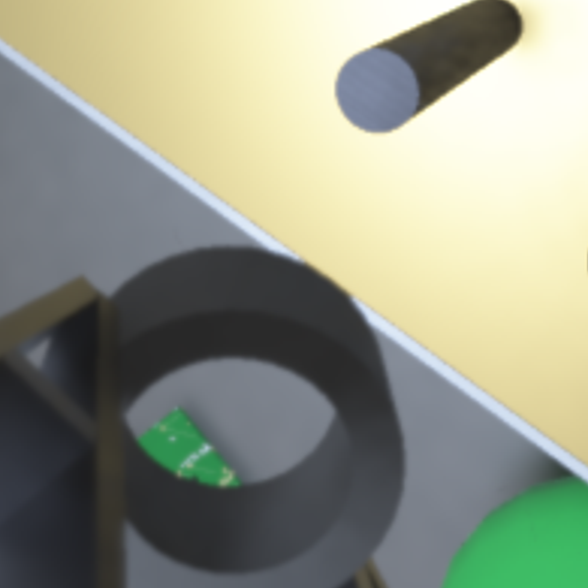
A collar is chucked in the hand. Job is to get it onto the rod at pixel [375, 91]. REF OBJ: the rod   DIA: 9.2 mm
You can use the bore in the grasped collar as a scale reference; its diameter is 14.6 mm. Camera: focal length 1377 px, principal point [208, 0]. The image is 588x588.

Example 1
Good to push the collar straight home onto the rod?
No. Swing the collar's tail end 23° left and 7° up in the image, pivoting on its leading end. Move the collar 6.7 mm left and 10.3 mm up in the image. Then slide it straight on.
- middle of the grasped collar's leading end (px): [229, 388]
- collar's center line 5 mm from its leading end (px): [230, 428]
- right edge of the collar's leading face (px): [385, 380]
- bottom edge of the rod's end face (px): [375, 134]
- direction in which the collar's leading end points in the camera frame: [0.00, -0.24, 0.97]
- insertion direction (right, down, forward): [0.40, -0.10, 0.91]
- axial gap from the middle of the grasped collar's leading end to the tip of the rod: 56.8 mm
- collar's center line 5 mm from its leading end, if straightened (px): [199, 416]
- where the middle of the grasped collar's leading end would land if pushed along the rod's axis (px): [436, 193]
